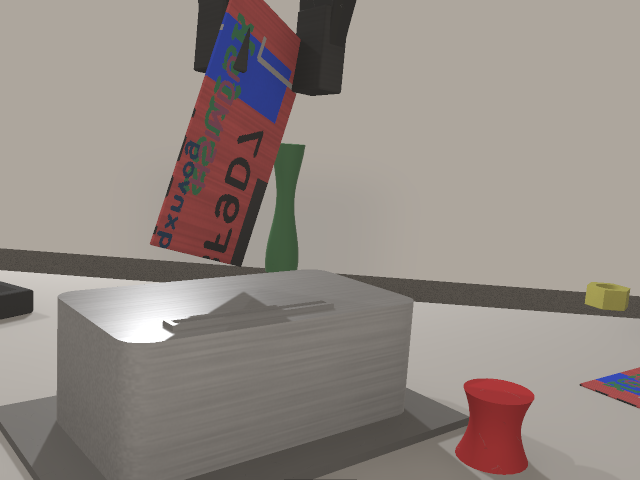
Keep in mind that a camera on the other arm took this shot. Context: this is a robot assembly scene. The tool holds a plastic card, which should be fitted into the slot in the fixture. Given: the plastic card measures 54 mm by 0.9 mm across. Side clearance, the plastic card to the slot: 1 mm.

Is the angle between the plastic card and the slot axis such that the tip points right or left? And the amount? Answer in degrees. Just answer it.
15° left
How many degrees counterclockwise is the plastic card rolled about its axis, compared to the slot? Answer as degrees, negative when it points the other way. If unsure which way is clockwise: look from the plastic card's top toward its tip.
+26
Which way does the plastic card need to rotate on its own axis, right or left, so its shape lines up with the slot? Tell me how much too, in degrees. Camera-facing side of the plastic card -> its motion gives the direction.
26° left
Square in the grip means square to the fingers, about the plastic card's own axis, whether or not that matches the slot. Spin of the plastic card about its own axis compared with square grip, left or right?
right
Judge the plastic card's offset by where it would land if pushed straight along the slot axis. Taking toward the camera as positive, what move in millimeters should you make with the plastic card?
19.1 mm
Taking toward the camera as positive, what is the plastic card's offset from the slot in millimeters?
-19.1 mm
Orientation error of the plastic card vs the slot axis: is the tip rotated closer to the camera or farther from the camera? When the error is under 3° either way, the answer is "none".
closer
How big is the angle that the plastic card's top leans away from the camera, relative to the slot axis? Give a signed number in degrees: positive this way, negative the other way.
+9
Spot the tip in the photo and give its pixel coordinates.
[200, 257]
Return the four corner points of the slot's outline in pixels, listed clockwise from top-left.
[170, 320], [321, 300], [327, 302], [175, 323]
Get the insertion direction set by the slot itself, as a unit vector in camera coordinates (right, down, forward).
[-0.07, 0.99, 0.15]
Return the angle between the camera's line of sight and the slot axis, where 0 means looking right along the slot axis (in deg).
75
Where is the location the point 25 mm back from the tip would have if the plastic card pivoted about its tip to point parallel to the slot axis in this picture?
[203, 182]
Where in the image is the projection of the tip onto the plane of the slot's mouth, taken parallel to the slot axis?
[198, 294]
